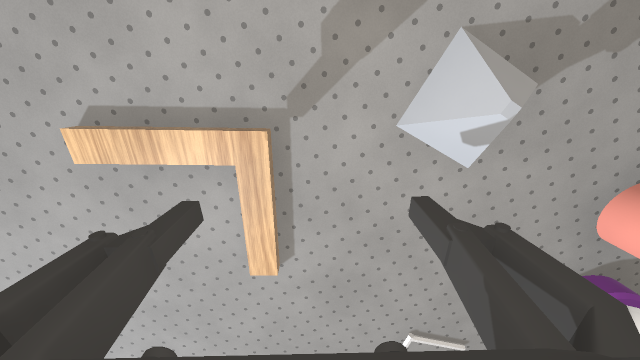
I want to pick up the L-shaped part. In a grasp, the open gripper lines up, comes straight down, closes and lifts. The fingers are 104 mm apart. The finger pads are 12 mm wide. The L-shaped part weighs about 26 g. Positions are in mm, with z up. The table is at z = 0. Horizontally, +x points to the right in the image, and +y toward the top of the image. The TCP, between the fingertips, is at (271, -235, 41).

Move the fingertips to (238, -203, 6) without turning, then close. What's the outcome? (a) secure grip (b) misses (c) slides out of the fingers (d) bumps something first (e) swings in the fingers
d

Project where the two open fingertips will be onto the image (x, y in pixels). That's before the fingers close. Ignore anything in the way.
(163, 133) and (340, 130)

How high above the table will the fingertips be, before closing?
6 mm

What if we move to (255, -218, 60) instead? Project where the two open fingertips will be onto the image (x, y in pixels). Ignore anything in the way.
(131, 197) and (394, 192)

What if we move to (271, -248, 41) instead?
(206, 232) and (406, 228)
